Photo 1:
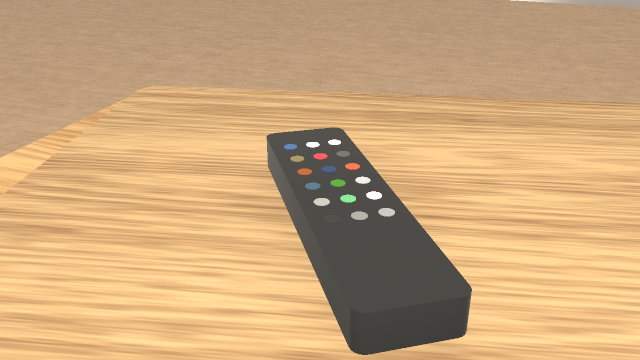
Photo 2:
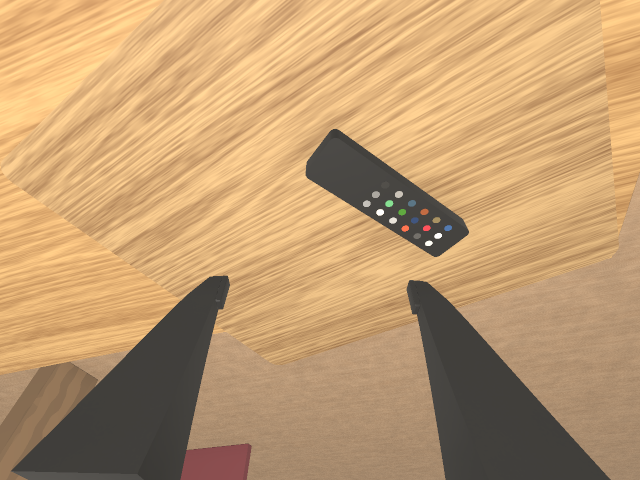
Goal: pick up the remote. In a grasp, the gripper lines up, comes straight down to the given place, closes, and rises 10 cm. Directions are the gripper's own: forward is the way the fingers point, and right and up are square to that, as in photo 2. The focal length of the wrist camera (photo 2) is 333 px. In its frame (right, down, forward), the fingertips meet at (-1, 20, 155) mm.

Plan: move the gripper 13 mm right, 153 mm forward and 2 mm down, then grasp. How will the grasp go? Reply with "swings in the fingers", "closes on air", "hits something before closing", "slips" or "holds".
slips
